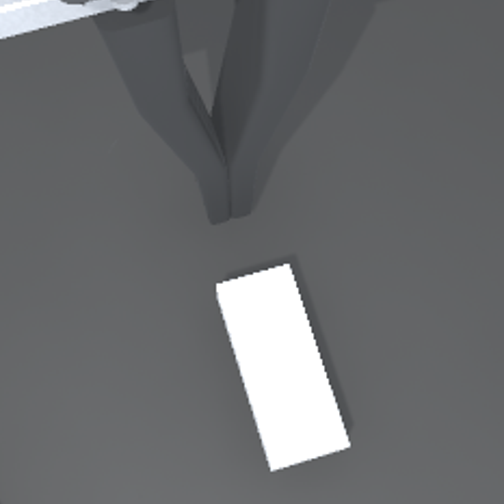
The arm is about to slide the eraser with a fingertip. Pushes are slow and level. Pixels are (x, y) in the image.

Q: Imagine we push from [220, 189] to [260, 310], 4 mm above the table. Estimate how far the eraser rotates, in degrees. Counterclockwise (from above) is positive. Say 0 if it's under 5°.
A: 0
